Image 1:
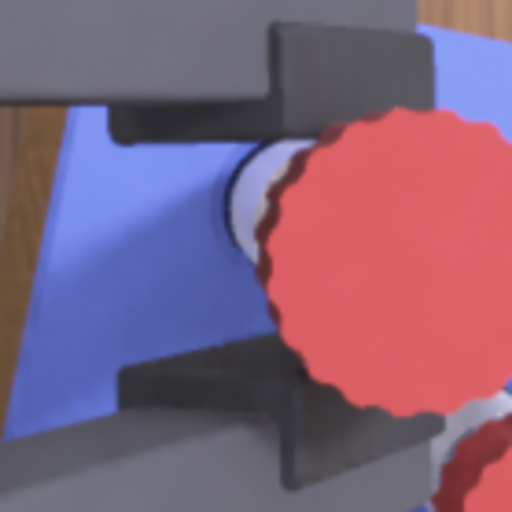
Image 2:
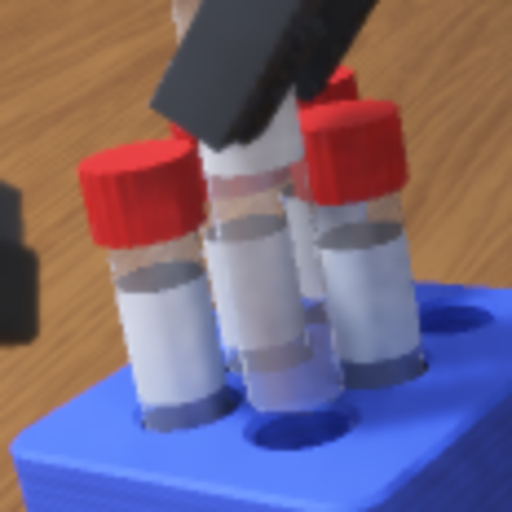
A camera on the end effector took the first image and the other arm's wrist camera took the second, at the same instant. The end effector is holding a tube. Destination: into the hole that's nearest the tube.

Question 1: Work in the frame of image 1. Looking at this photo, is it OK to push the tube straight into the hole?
Yes. It's lined up and straight, so push it straight in.
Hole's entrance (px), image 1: [297, 206]
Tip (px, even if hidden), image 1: [301, 208]
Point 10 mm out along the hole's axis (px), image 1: [307, 210]
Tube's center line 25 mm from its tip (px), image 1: [329, 221]
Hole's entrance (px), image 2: [301, 424]
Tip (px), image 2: [297, 398]
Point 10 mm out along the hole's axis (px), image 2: [290, 360]
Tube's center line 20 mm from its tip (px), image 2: [273, 267]
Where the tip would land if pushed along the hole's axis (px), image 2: [301, 424]
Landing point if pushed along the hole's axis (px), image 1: [297, 207]
